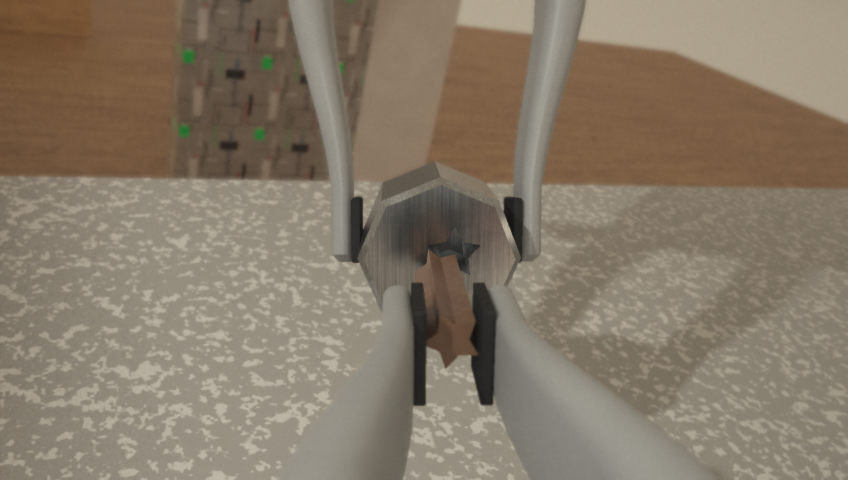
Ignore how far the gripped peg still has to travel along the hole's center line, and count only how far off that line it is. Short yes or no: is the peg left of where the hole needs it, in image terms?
Yes

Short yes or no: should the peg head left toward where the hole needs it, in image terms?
No

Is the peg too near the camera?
No

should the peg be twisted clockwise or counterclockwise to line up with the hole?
clockwise
